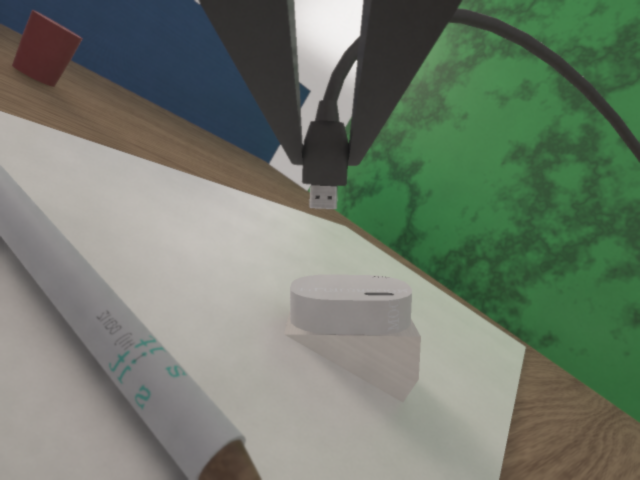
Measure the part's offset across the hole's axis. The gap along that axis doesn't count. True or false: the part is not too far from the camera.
False
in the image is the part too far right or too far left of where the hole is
too far left
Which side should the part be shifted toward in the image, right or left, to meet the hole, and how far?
Right, 17.4 mm
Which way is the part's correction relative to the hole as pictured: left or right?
Right
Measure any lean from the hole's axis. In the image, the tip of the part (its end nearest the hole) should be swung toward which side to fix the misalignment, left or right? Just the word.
right
